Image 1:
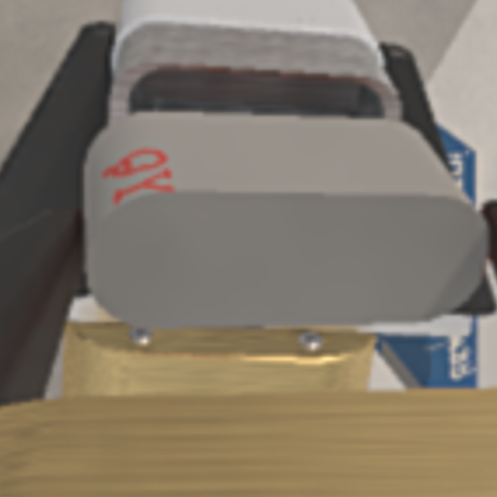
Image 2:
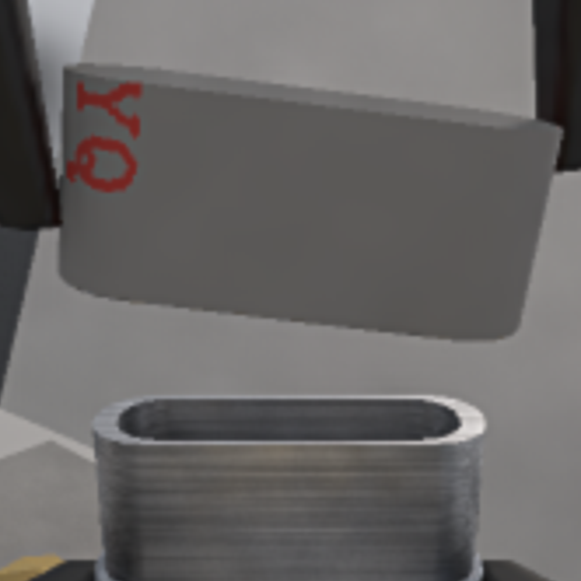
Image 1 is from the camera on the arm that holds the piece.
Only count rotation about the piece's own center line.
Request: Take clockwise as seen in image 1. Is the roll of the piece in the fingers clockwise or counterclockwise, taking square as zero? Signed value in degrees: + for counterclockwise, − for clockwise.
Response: -9.3
